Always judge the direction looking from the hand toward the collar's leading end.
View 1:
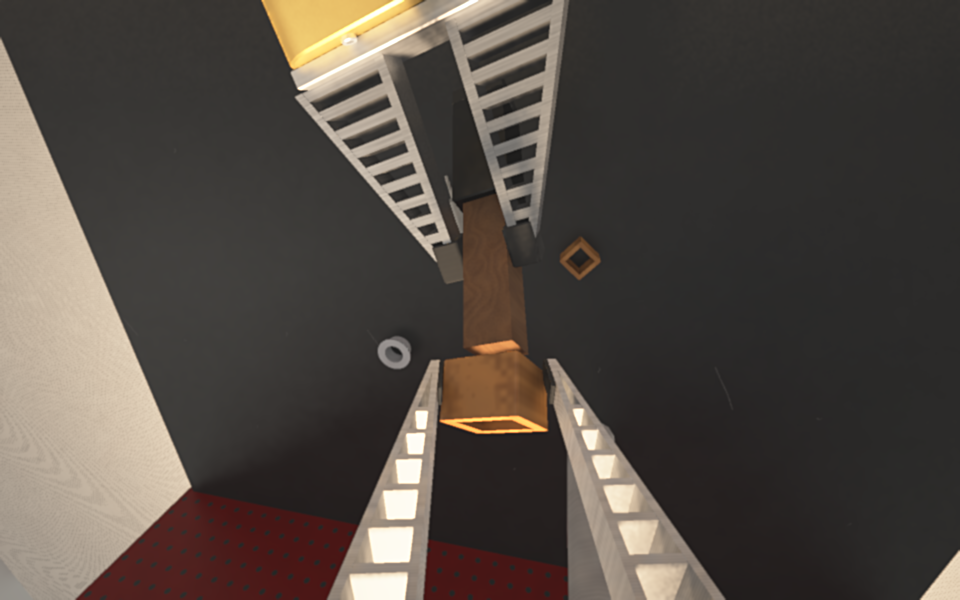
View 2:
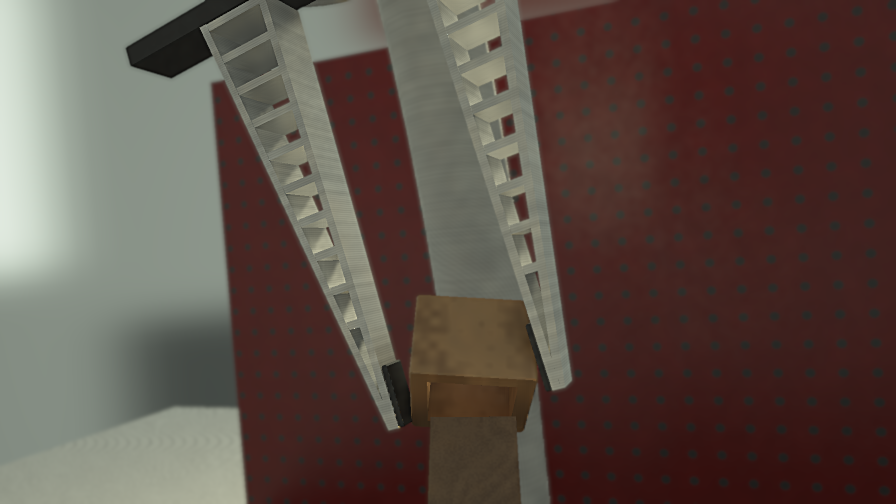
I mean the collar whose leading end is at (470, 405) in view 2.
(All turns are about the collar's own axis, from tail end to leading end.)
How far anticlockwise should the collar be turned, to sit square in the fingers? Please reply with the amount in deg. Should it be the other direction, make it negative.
-29
